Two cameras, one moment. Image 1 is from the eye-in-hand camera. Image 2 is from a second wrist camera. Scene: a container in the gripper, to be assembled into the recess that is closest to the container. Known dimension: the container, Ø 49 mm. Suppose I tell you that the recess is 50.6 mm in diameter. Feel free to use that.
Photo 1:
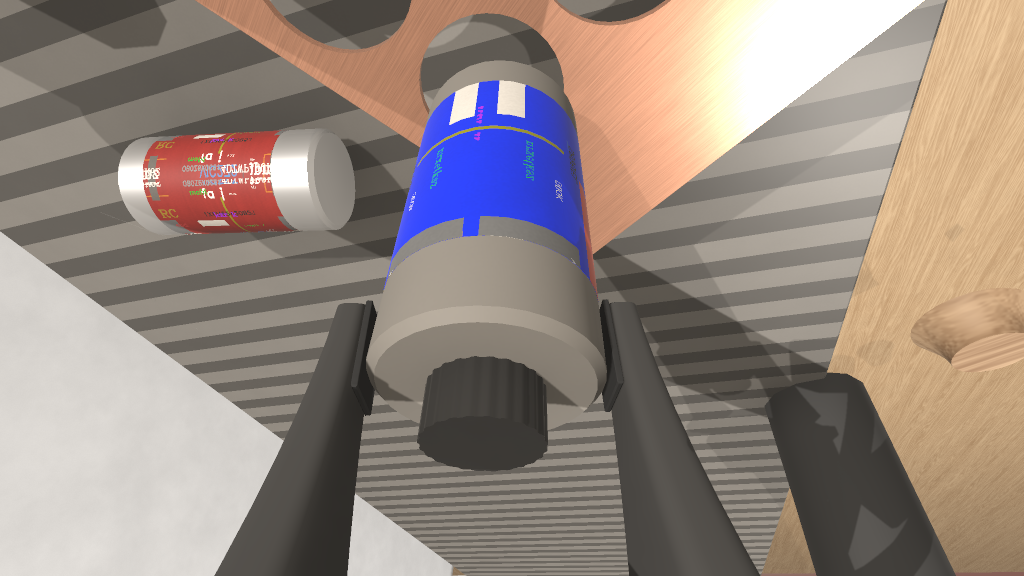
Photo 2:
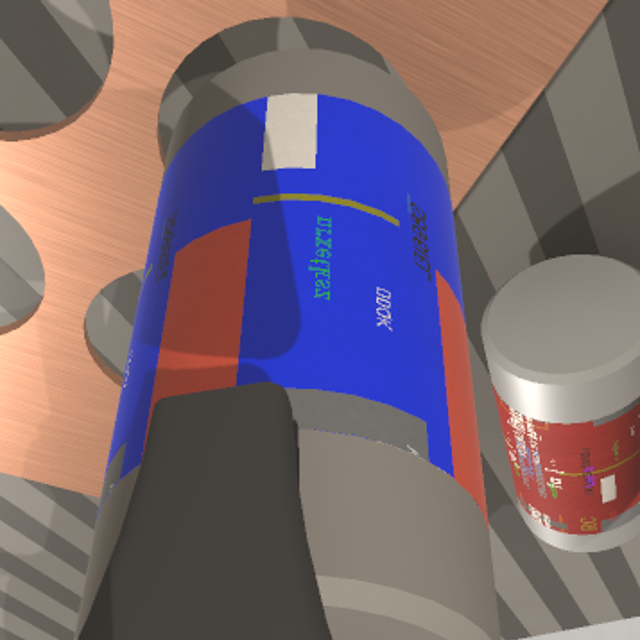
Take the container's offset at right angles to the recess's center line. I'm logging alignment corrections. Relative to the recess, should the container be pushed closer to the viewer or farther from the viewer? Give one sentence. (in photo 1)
It should be pushed closer to the viewer.
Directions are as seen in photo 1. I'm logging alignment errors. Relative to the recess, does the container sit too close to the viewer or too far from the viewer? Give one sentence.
It sits too far from the viewer.
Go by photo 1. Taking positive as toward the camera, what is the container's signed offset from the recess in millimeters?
-4.3 mm
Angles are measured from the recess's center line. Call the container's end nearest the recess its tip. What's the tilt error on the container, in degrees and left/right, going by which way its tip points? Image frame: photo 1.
2° left
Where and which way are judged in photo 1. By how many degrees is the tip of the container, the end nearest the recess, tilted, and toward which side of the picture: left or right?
2° to the left
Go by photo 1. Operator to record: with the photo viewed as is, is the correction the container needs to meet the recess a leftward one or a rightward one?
Leftward
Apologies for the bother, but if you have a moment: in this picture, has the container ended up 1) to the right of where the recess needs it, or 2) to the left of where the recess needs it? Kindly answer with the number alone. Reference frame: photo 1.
1
